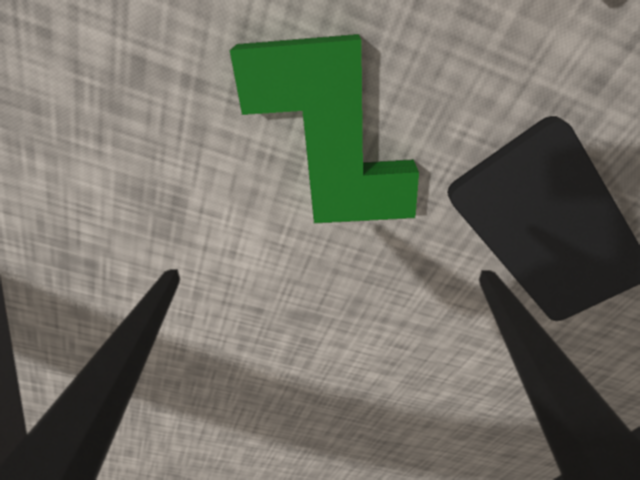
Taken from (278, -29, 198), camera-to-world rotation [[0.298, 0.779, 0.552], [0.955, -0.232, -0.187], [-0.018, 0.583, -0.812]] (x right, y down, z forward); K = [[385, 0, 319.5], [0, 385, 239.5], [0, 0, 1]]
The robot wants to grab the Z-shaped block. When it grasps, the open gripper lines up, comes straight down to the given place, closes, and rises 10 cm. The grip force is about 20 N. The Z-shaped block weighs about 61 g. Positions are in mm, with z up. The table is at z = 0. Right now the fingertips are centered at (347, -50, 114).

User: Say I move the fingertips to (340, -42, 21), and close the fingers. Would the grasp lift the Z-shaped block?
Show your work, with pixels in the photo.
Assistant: Open fingertips: (248, 130) and (432, 128)
Their height above the table: 21 mm
Way in: clear.
Between the pads: nothing. They close 4 mm short of it.
Answer: No.

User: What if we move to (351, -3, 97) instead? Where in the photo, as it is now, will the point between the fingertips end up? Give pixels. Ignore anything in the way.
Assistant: (478, 213)

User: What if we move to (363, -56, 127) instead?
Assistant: (323, 348)

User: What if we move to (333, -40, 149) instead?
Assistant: (357, 331)

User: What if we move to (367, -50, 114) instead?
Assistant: (346, 321)
